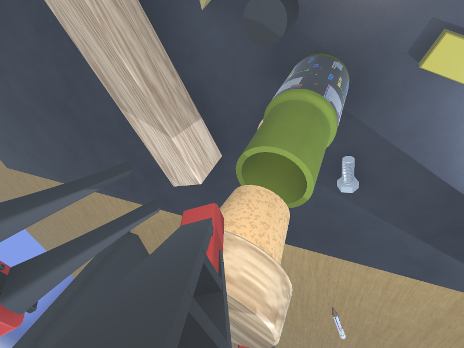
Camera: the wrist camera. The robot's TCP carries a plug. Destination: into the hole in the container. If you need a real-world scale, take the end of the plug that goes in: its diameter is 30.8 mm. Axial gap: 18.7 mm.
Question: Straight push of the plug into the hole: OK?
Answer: Yes. It's lined up and straight, so guide it straight in.

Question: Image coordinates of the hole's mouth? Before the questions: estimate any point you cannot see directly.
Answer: x=272, y=179

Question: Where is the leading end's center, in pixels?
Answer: x=259, y=208

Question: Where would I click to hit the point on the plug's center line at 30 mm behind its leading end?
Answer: x=229, y=270

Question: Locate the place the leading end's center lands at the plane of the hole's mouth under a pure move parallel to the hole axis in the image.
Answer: x=272, y=179

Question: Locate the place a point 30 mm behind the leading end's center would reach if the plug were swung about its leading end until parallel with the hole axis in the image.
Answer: x=229, y=270
